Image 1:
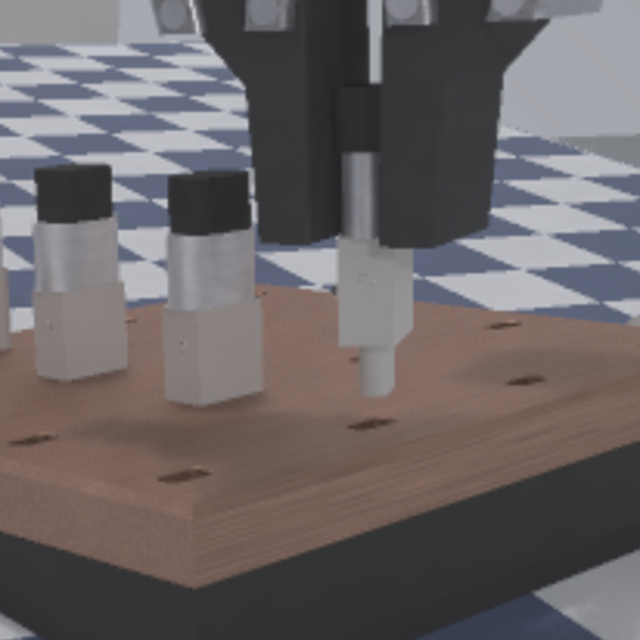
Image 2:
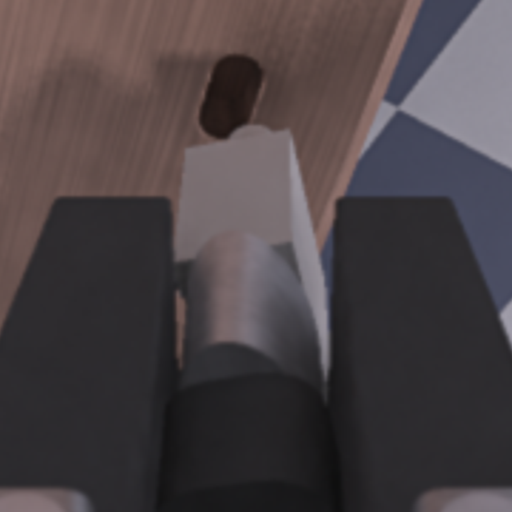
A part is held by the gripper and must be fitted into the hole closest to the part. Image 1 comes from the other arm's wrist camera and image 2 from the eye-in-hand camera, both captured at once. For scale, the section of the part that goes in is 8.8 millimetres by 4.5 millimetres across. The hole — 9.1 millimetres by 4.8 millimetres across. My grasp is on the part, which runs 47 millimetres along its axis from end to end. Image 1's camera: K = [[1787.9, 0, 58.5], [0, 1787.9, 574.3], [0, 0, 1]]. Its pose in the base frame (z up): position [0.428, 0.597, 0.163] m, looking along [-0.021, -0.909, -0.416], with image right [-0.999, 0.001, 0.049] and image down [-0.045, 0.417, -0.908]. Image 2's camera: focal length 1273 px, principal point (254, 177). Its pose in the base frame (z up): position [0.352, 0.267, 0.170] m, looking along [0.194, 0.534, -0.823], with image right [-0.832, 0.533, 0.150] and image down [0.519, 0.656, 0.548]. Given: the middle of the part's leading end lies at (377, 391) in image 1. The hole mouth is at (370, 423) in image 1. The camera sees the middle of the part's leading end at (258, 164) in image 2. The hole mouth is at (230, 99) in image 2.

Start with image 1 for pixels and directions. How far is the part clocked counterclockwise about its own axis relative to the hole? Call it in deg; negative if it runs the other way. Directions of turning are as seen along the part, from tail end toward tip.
29
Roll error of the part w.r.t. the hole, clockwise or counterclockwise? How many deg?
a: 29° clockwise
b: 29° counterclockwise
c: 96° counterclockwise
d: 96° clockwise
b
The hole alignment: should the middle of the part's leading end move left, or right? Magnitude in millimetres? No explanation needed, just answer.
left, 1.0 mm
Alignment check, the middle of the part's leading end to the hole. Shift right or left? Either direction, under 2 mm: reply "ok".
ok
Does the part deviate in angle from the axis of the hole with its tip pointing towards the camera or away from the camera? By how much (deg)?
0°
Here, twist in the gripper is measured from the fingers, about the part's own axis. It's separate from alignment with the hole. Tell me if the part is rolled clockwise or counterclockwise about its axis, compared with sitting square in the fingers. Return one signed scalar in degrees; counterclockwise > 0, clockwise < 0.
12
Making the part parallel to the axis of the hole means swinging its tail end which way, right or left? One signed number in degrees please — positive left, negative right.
-1
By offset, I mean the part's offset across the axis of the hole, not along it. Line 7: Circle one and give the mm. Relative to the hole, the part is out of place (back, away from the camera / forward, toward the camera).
Forward, toward the camera, 4.2 mm
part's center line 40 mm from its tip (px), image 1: (374, 131)
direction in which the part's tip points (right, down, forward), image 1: [0.06, 0.95, 0.30]
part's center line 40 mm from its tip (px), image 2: (252, 482)
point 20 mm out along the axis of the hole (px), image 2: (226, 215)
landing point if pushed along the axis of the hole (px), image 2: (258, 132)
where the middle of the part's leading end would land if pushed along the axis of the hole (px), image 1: (376, 429)
